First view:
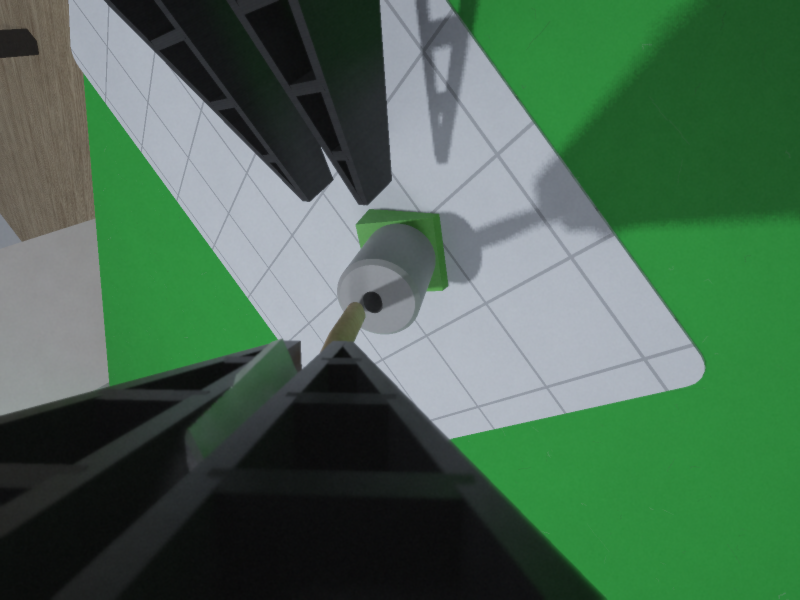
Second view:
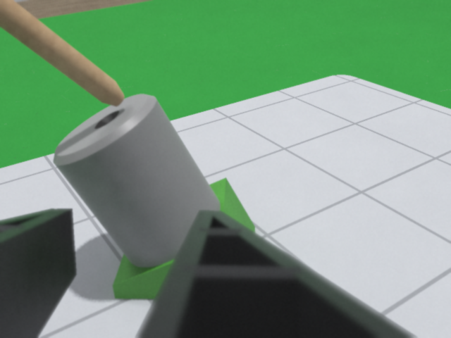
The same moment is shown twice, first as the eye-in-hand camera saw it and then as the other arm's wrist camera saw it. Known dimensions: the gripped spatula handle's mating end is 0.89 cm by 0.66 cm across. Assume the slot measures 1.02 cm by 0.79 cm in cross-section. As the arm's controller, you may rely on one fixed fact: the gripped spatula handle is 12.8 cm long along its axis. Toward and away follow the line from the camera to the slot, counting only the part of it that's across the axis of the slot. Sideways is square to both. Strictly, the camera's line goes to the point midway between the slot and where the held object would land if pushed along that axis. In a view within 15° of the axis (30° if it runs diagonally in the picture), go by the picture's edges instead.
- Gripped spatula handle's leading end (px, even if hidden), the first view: (357, 310)
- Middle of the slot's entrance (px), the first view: (372, 302)
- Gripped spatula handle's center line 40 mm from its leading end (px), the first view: (341, 338)
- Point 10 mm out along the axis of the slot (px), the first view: (365, 315)
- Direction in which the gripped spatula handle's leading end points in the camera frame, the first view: [0.03, -0.20, 0.98]
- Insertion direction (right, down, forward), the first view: [0.22, -0.48, 0.85]
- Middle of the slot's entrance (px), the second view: (107, 119)
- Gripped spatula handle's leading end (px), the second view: (119, 100)
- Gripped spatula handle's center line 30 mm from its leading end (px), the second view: (29, 31)
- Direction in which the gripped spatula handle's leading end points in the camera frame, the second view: [0.64, 0.51, 0.57]
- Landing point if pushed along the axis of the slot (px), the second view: (125, 109)
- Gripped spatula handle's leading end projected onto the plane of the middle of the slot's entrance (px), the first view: (359, 306)
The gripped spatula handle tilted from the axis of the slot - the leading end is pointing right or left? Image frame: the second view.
Right
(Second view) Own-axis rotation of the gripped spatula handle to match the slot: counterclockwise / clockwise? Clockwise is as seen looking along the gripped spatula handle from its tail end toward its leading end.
Clockwise
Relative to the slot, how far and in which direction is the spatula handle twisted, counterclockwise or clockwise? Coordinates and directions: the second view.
It's twisted 13° counterclockwise.
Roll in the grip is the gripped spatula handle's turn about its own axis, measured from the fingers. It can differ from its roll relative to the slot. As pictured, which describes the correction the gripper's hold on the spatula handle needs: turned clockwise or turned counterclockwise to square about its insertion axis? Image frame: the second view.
It needs to be turned clockwise.
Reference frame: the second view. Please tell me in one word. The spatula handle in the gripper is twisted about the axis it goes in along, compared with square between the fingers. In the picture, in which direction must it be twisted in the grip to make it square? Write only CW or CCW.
CW
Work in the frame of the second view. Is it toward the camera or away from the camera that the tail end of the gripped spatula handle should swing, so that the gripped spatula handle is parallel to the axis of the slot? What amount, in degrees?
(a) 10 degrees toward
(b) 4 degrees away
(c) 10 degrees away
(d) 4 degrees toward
c
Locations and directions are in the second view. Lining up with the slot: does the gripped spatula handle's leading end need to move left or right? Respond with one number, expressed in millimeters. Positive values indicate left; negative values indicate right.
6.2
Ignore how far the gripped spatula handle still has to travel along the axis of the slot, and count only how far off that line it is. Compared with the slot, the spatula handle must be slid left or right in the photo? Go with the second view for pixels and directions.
Left
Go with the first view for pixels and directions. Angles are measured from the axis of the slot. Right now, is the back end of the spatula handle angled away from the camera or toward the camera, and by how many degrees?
Toward the camera, 21 degrees
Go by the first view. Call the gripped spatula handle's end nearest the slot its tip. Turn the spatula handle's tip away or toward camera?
toward
